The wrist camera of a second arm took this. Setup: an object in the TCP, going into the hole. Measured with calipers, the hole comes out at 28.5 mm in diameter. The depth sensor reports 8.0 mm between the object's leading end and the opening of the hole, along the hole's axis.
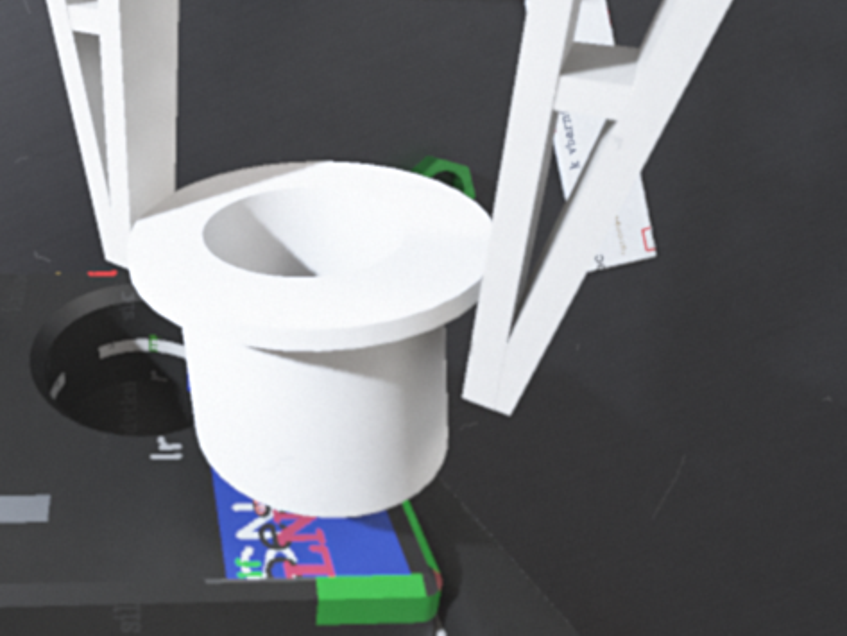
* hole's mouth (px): [141, 348]
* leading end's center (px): [316, 416]
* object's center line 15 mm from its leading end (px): [306, 299]
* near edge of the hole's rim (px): [128, 423]
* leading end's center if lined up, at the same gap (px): [140, 302]
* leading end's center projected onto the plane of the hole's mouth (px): [311, 470]
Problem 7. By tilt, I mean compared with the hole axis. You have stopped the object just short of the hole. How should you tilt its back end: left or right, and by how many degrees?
Right, 7°
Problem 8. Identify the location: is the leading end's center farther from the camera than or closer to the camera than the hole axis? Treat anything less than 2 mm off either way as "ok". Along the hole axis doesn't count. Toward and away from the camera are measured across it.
closer
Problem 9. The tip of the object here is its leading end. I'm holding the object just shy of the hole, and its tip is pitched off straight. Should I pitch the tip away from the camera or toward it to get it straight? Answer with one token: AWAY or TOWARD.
AWAY
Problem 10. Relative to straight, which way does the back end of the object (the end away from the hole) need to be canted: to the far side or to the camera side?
Camera side
